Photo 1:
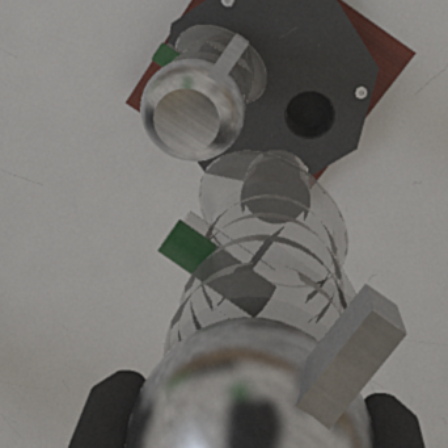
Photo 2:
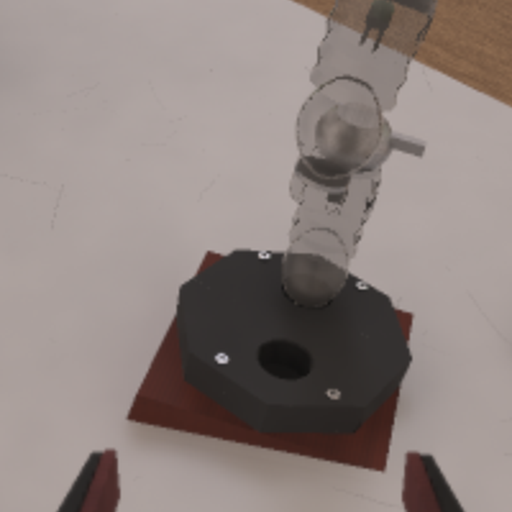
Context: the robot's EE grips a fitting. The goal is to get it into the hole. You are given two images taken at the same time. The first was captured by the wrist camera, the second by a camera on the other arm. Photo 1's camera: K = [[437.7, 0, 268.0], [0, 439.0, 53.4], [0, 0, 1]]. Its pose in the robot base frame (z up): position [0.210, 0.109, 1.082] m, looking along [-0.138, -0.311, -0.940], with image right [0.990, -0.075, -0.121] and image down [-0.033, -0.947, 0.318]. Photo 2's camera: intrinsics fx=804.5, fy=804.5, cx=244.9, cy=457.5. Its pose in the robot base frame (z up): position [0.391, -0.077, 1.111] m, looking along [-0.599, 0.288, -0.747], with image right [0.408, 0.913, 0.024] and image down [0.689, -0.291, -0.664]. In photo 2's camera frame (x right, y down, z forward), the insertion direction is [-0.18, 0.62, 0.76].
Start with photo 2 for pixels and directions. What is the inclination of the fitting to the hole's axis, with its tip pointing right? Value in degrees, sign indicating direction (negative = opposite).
-4
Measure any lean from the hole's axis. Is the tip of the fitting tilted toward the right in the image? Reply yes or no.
no
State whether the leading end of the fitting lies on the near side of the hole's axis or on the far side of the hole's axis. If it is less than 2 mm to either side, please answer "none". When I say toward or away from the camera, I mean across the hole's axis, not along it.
far side
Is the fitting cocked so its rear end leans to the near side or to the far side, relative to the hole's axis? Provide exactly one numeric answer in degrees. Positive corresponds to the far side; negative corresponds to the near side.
4
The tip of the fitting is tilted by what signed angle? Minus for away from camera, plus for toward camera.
+4°
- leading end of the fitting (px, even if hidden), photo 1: [277, 177]
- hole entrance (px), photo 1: [309, 115]
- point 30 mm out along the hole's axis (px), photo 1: [315, 144]
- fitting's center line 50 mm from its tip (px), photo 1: [266, 291]
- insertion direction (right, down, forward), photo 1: [0.03, -0.19, 0.98]
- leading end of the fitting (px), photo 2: [313, 200]
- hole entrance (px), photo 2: [285, 358]
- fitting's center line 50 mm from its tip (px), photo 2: [372, 34]
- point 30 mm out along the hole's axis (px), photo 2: [305, 293]
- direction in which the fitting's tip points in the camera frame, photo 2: [-0.26, 0.66, 0.71]
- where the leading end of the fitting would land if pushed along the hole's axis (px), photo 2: [276, 334]
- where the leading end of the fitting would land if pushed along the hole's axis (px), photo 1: [279, 111]
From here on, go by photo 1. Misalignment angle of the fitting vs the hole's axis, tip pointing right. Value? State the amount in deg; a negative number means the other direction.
1
